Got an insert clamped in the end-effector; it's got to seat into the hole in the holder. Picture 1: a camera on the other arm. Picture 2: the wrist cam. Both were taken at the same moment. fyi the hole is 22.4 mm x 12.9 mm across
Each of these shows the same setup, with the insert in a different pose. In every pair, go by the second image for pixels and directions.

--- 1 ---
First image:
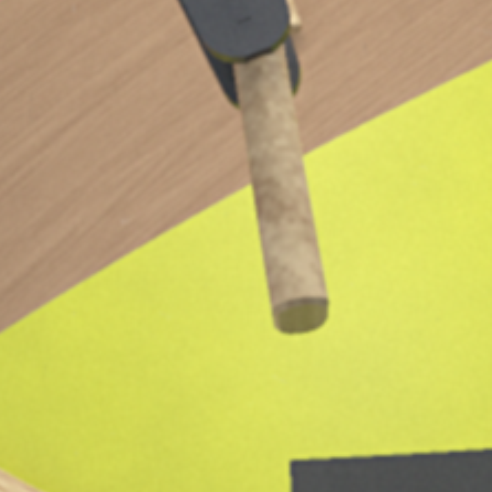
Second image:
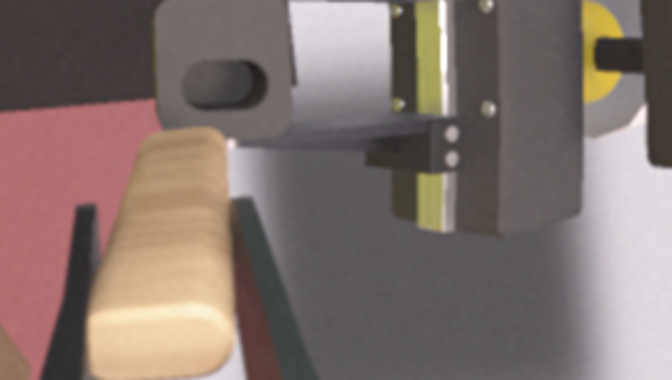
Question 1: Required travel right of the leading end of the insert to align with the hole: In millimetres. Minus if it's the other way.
+12.5

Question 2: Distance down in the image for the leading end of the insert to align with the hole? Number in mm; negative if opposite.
-13.8

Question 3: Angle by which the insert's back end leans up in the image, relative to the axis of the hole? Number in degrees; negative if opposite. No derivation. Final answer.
-8

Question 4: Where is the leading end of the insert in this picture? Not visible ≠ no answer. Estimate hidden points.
x=183, y=151

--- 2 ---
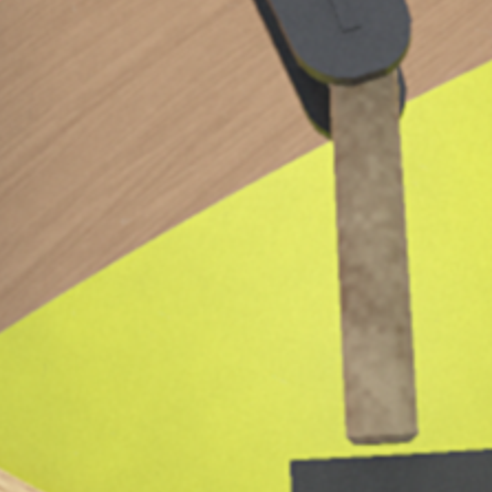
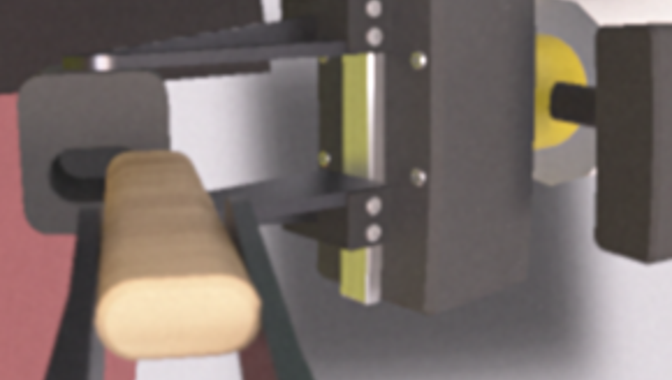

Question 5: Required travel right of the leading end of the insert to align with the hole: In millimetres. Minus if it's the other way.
-12.7

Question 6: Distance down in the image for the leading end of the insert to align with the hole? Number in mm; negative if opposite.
+0.9

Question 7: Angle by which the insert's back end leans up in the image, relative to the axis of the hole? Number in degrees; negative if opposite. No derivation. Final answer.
0

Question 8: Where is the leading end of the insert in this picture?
x=151, y=173

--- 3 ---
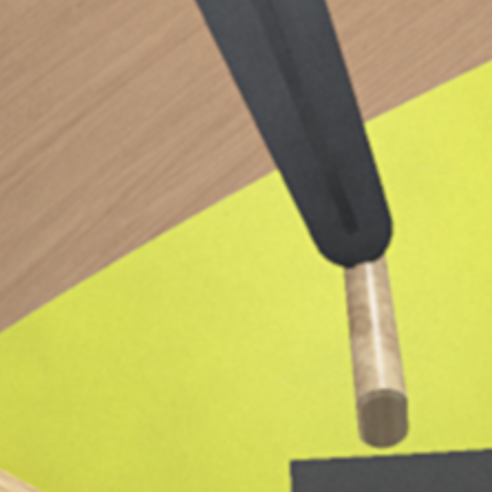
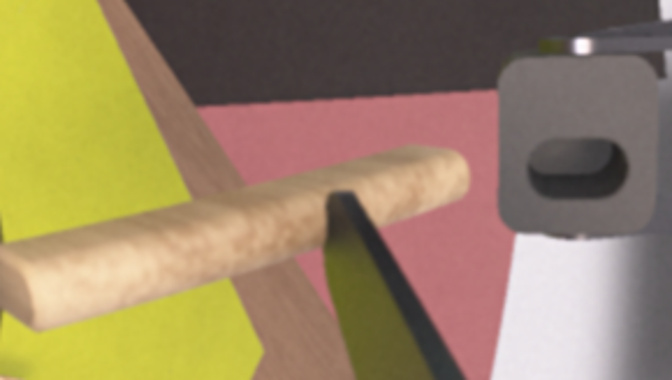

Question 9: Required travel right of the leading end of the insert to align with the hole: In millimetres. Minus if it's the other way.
+31.1

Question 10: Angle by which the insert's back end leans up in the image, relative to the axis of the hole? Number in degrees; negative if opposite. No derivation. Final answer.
-4

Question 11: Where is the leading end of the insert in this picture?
x=434, y=171
